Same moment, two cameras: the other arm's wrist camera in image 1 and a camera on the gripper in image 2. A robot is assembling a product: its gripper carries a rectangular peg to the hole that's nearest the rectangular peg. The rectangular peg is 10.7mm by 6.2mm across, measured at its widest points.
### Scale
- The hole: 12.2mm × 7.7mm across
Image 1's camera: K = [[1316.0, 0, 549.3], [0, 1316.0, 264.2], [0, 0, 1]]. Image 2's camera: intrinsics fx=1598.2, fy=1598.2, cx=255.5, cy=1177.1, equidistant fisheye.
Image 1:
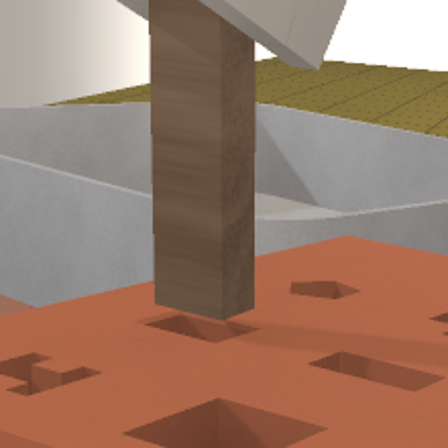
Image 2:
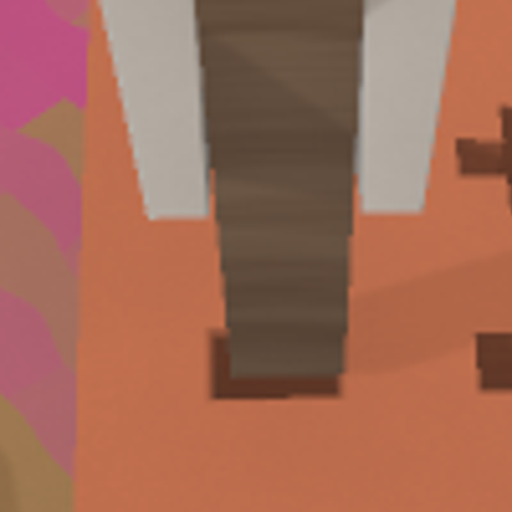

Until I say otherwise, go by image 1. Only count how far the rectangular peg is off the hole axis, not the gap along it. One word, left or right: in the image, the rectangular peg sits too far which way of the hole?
right
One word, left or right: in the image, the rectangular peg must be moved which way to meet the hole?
left
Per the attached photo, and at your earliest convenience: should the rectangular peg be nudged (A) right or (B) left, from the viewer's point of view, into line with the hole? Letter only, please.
B
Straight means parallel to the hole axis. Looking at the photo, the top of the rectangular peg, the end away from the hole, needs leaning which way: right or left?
right
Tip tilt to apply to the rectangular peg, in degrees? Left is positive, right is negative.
+2°
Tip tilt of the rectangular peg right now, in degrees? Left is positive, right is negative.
-2°
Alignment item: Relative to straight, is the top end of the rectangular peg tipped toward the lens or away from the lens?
The top end is tipped 3° toward the lens.
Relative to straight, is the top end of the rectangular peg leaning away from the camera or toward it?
It leans 3 degrees toward the camera.
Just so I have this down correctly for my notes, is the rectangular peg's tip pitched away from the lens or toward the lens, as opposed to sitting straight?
Away
